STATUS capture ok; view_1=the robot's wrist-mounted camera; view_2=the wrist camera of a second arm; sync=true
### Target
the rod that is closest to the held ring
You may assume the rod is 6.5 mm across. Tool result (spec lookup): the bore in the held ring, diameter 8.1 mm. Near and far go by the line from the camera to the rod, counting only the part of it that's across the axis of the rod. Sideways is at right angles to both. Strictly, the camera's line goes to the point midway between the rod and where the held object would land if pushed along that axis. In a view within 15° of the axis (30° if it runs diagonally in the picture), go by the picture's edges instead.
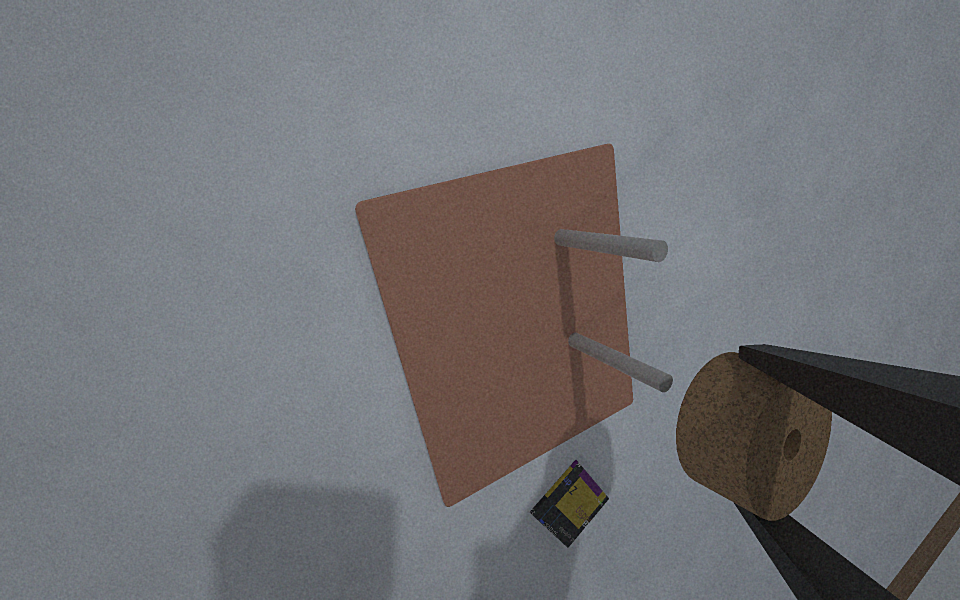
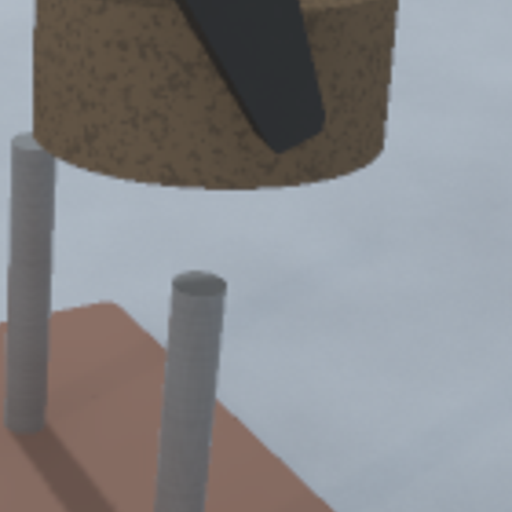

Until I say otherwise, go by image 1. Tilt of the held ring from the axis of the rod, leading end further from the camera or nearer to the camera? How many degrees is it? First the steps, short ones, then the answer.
Leading end at (720, 417)
10 mm back along its center line: (757, 431)
If it were straight, that would be at (756, 435)
The difference has a component of 0.8 px nearer to the camera
At about 1.8 px/mm, that's 0.8 / 1.8 = 0.4 mm
Its rear end leans asin(0.4 / 10) = 2° that way, so its leading end points further from the camera
=> 2° further
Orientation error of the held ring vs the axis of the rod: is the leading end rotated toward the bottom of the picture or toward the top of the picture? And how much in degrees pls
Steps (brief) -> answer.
Leading end at (720, 417)
10 mm back along its center line: (757, 431)
If it were straight, that would be at (756, 435)
The difference has a component of 3.9 px toward the top of the picture
At about 3.75 px/mm, that's 3.9 / 3.75 = 1.0 mm
Its rear end leans asin(1.0 / 10) = 6° that way, so its leading end points toward the bottom of the picture
=> 6° down
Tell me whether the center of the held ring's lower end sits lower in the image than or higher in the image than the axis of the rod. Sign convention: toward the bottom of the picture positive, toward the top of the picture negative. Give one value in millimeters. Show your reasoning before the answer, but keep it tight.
Leading end at (720, 417), rod at (666, 383)
Gap along the axis ≈ 19.8 mm
Pushed straight on, it lands at (662, 389)
Its miss has a component of 6.6 px toward the bottom of the picture
Scale that way ≈ 3.01 px/mm
Offset = 6.6 / 3.01 = 2.2 mm
=> +2.2
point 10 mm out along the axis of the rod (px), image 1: (693, 396)
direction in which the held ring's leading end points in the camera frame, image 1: [-0.45, -0.11, 0.88]
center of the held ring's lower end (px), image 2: (205, 135)
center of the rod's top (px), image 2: (199, 283)
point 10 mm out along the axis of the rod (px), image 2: (206, 207)
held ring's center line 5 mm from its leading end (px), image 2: (208, 92)
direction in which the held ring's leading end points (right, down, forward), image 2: [0.00, 0.93, 0.37]
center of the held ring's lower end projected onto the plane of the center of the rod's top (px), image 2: (192, 291)
